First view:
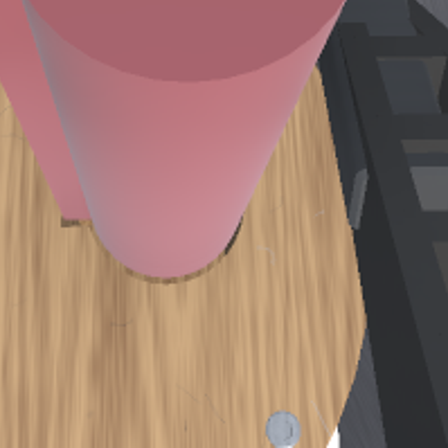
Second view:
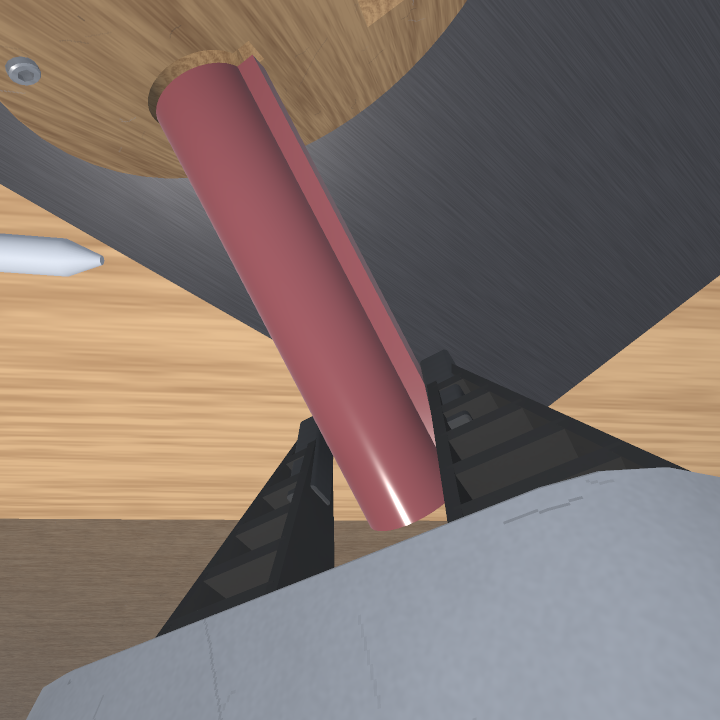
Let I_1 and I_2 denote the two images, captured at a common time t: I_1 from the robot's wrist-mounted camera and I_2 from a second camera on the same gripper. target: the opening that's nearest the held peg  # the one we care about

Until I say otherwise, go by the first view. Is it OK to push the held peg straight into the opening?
Yes. It's lined up and straight, so slide it straight in.
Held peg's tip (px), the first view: [165, 198]
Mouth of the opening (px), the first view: [164, 200]
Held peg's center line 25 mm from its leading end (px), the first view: [167, 169]
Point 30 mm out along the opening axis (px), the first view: [167, 166]
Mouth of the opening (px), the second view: [201, 94]
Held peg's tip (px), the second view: [206, 103]
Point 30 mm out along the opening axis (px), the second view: [252, 192]
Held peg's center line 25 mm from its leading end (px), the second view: [248, 185]
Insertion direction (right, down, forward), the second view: [-0.46, -0.89, 0.00]
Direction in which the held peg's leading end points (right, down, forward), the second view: [-0.46, -0.89, 0.00]
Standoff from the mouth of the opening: 2.8 mm
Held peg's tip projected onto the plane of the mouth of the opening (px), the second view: [201, 93]
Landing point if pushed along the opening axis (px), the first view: [165, 200]
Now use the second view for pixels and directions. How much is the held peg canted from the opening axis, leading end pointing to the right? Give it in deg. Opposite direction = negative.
0
